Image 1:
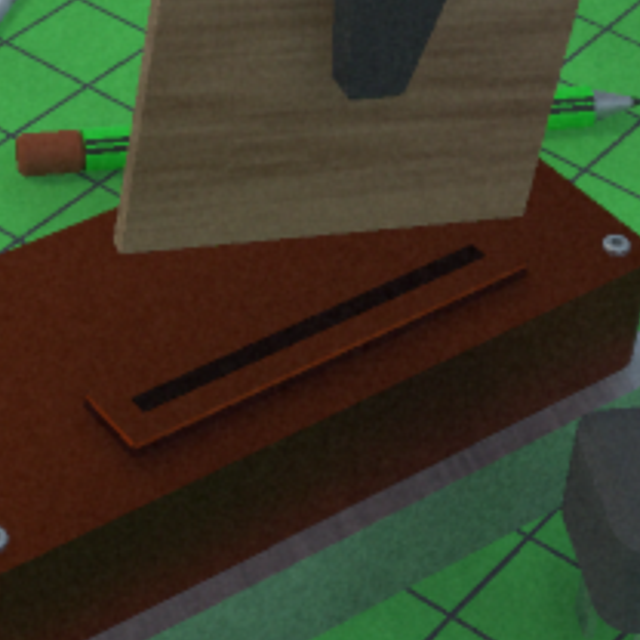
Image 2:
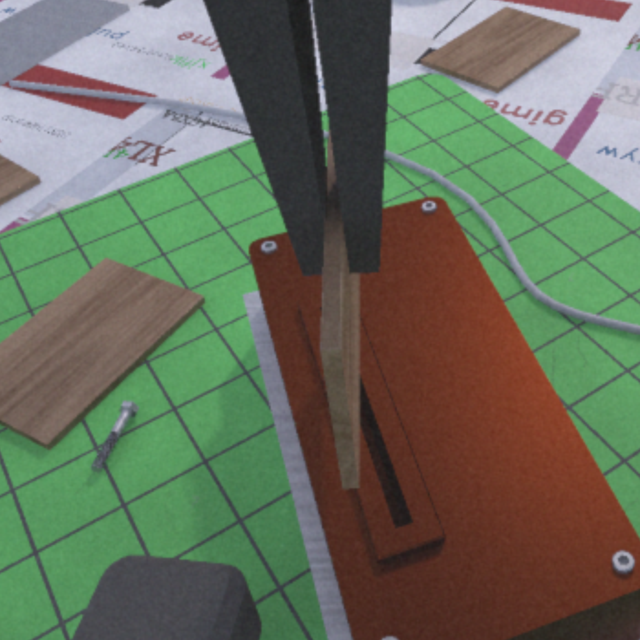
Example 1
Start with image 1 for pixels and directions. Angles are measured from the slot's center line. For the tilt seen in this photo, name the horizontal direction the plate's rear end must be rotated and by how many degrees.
Left, 5°

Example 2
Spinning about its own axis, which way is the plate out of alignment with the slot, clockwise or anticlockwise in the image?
It's out clockwise.

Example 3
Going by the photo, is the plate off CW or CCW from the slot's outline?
It's off 15° CW.

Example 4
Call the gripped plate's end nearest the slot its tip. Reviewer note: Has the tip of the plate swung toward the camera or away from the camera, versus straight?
The tip has swung 6° toward the camera.
